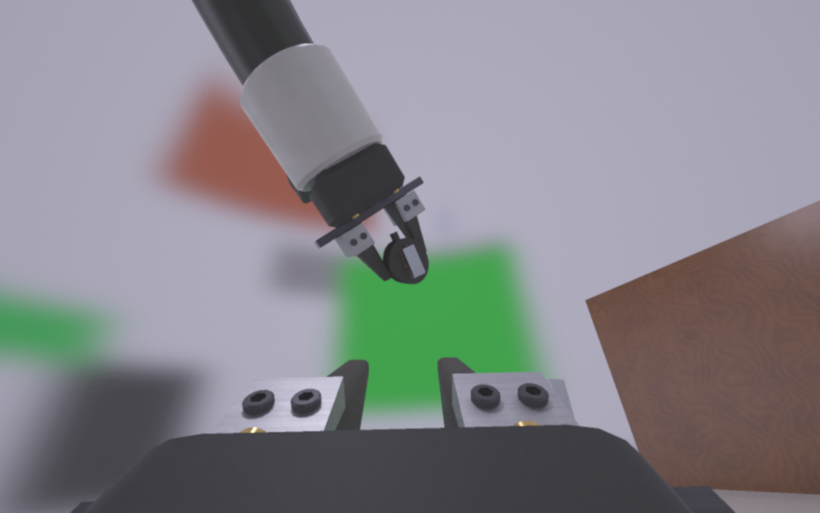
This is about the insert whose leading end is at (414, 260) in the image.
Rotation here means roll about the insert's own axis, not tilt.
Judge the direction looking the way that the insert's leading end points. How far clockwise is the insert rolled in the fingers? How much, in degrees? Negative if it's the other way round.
-9
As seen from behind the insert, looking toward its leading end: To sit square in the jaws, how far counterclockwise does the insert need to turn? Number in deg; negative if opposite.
-9
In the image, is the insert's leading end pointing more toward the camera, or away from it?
toward
